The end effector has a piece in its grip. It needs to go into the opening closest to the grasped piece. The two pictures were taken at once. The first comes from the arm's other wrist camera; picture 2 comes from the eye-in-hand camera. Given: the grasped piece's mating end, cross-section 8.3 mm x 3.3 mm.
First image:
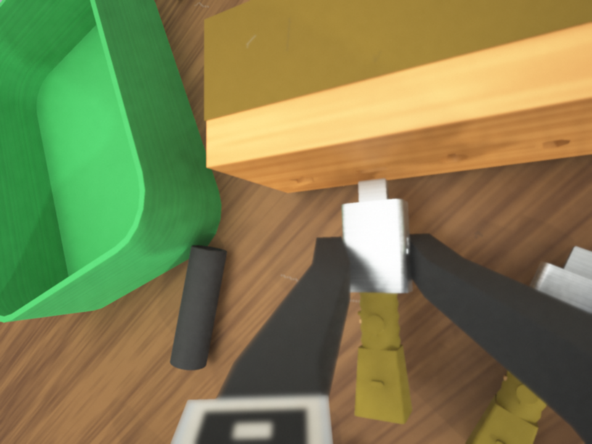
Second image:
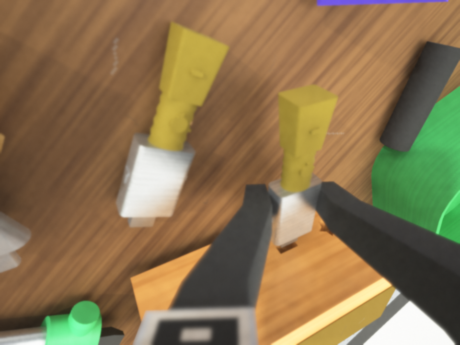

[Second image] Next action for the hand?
It's lined up and straight, so push it straight in.
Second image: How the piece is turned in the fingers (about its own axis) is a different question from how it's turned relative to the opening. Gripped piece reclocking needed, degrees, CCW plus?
-26°
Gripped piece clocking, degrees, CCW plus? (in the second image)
+26°
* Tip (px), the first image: [373, 180]
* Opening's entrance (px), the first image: [372, 170]
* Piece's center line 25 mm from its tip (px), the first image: [376, 264]
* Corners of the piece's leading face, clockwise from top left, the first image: [359, 181], [384, 178], [387, 180], [362, 183]
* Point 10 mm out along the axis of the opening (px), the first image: [373, 202]
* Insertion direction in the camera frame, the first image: [-0.03, -0.99, 0.12]
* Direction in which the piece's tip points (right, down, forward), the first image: [-0.02, -0.99, 0.12]
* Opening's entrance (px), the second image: [286, 246]
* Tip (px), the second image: [287, 241]
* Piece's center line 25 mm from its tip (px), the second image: [293, 198]
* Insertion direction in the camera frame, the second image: [0.03, 0.80, 0.61]
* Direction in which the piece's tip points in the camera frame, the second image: [0.02, 0.79, 0.61]
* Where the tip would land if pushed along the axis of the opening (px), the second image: [286, 246]
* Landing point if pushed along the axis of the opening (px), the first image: [372, 170]
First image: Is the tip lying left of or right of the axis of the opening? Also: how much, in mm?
0 mm
